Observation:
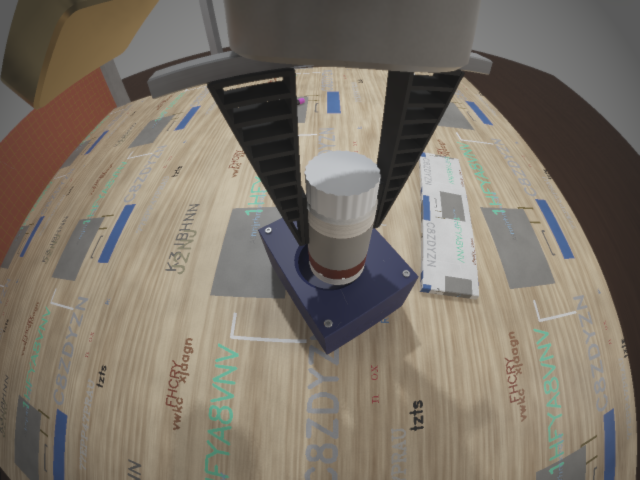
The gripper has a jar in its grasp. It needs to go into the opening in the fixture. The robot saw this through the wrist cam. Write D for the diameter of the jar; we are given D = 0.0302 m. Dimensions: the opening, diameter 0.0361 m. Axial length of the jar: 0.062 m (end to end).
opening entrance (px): (329, 258)
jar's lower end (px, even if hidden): (336, 262)
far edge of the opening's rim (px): (329, 233)
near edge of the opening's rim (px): (329, 287)
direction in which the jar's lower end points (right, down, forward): [0.01, 0.62, 0.79]
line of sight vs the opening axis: 32°
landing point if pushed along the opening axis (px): (336, 264)

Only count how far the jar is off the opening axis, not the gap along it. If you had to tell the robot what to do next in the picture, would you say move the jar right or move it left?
I'd say move it left.

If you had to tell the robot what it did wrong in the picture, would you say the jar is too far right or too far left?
I'd say it's too far right.

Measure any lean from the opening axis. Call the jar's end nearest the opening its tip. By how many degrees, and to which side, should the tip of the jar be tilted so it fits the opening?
2° to the right

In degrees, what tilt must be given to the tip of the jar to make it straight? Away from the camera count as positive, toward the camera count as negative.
+3°

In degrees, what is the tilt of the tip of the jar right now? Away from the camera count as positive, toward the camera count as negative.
-3°

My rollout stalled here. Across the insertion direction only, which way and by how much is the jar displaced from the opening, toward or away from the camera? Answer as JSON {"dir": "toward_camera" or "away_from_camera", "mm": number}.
{"dir": "toward_camera", "mm": 4}

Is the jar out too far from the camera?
No
